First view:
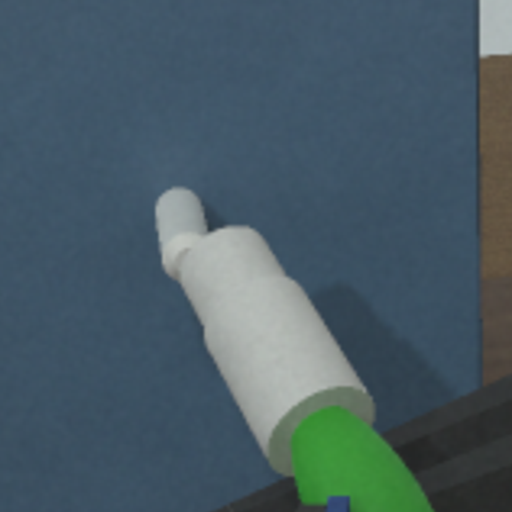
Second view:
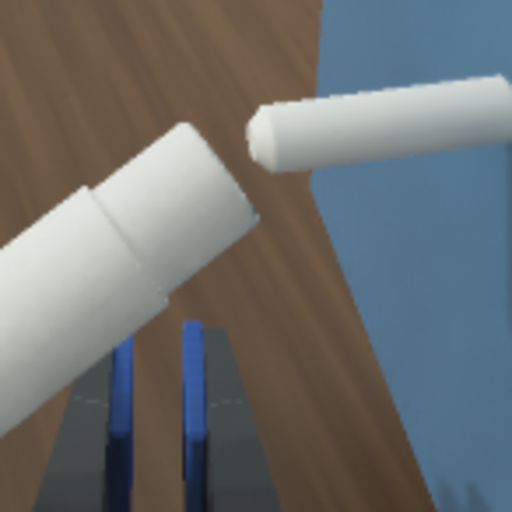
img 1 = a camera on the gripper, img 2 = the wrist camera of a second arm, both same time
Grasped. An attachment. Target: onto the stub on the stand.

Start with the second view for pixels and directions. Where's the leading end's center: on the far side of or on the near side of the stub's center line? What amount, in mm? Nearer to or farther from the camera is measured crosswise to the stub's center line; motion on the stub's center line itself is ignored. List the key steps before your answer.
The second view: leading end at (222, 170), stub at (251, 141)
The first view: leading end at (222, 261), stub at (188, 260)
Let g be the gap along the axis, d the offset away from the second view's camera, and s the offset downward in the second view
s ≈ 1.9 mm
In the second view it looks 2.7 mm out along the axis: 0.98 g + 0.19 d = 2.7
In the first view it looks 3.5 mm across the axis (right is positive): -0.83 d + 0.56 s = 3.5
Solving: g = 3.3 mm, d = -2.9 mm
Final answer: near side, 2.9 mm
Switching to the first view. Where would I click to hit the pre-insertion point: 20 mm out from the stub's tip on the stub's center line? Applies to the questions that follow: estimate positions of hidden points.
(200, 318)
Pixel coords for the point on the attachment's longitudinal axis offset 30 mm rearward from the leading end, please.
(338, 460)
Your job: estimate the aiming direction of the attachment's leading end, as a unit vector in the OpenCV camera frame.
[-0.46, -0.47, 0.75]
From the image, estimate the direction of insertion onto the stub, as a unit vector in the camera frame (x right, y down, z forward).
[-0.20, -0.09, 0.98]
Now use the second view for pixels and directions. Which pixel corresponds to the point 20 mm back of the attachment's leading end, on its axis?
(20, 326)
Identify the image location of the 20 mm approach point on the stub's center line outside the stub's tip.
(12, 173)
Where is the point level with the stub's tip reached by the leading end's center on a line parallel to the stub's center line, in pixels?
(261, 164)
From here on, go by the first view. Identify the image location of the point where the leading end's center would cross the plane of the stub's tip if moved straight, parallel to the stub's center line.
(220, 253)
